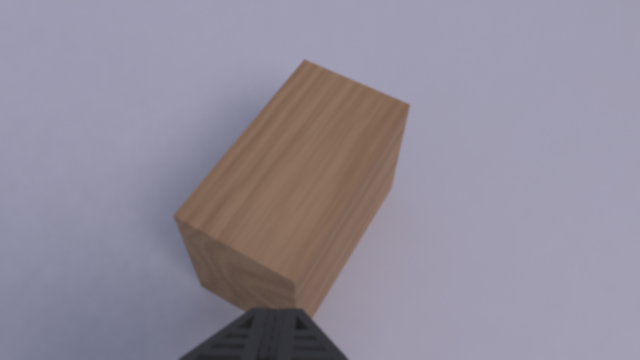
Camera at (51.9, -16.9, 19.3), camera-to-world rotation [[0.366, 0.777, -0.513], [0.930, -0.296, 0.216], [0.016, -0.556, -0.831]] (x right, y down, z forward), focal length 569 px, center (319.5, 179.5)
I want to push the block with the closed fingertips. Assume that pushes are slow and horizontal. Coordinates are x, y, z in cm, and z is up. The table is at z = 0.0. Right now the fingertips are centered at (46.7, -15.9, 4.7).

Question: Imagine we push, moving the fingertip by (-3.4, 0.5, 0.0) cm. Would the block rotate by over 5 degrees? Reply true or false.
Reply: true

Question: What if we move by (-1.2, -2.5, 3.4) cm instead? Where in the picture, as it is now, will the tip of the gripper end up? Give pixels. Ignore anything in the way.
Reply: (140, 262)

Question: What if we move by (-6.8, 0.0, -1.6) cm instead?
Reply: (215, 163)

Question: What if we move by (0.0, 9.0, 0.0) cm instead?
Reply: (562, 218)
